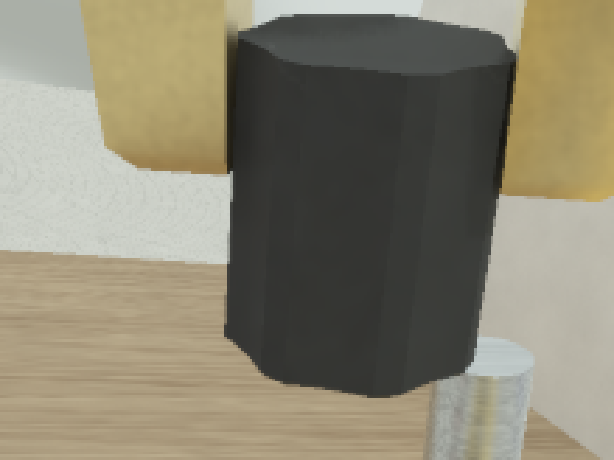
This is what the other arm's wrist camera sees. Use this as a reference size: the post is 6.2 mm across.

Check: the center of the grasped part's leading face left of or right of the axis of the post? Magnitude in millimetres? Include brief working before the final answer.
Leading end at (348, 341), post at (484, 355)
Gap along the axis ≈ 2.3 mm
Pushed straight on, it lands at (345, 375)
Its miss has a component of 135.3 px left
Scale that way ≈ 16.62 px/mm
Offset = 135.3 / 16.62 = 8.1 mm
Answer: left, 8.1 mm

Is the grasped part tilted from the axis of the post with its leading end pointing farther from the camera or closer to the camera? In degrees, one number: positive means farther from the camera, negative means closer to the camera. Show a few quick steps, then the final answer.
If it were straight, the grasped part would be seen about 66° from end-on
It's seen about 64° from end-on
Its tail end leans 66 - 64 = 2° closer to the camera, so its leading end points farther from the camera
Answer: 2

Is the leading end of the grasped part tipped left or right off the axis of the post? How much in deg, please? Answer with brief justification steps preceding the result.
Leading end at (348, 341)
10 mm back along its center line: (364, 178)
If it were straight, that would be at (360, 176)
The difference has a component of 4.4 px right
At about 18.12 px/mm, that's 4.4 / 18.12 = 0.2 mm
Its tail end leans asin(0.2 / 10) = 1° that way, so its leading end points left
Answer: left, 1°

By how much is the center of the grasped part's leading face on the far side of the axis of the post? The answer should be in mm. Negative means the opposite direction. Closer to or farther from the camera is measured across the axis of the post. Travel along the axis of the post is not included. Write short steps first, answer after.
Leading end at (348, 341), post at (484, 355)
Gap along the axis ≈ 2.3 mm
Pushed straight on, it lands at (345, 375)
Its miss has a component of 33.5 px closer to the camera
Scale that way ≈ 6.79 px/mm
Offset = 33.5 / 6.79 = 4.9 mm
Answer: -4.9
